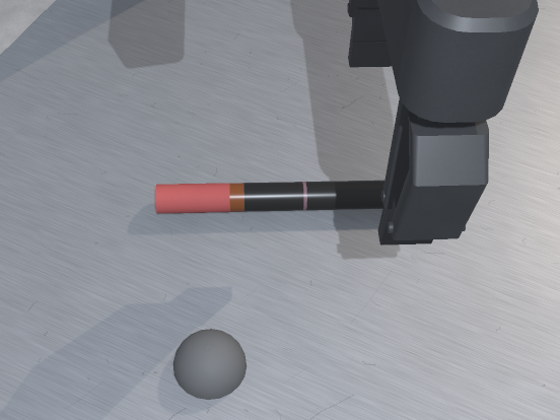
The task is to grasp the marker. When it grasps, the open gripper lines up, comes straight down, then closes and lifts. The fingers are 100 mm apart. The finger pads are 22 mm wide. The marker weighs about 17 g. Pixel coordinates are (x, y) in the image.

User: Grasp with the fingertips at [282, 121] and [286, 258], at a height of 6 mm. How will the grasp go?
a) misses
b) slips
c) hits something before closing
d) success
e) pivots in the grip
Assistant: d
